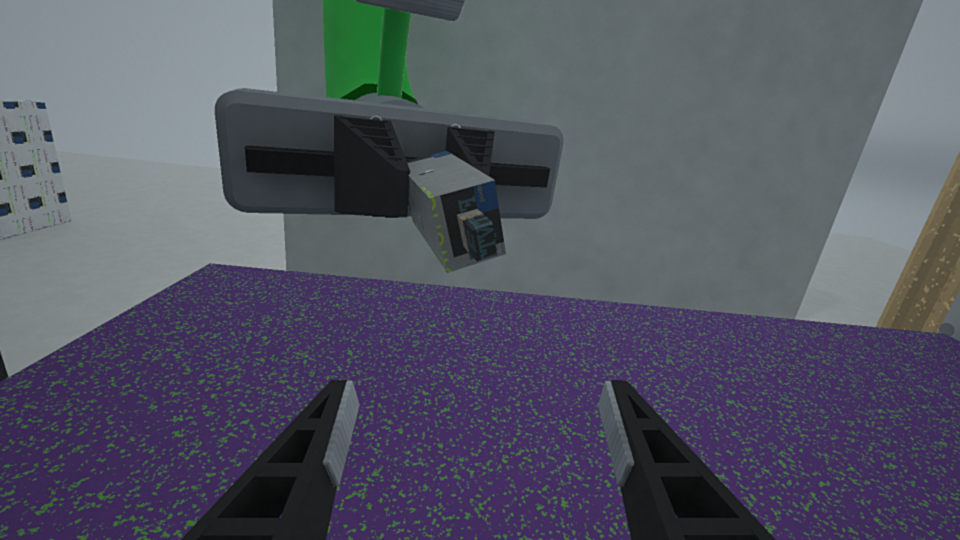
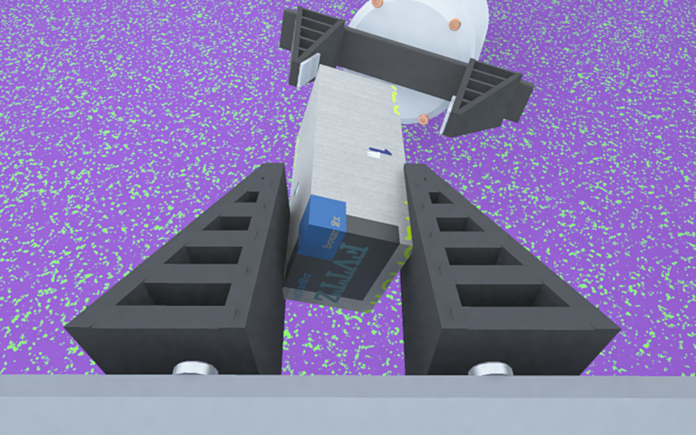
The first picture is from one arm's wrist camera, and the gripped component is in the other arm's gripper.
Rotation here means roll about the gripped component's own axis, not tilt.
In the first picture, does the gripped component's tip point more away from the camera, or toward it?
toward
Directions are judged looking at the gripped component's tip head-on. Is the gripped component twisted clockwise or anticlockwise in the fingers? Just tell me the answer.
anticlockwise
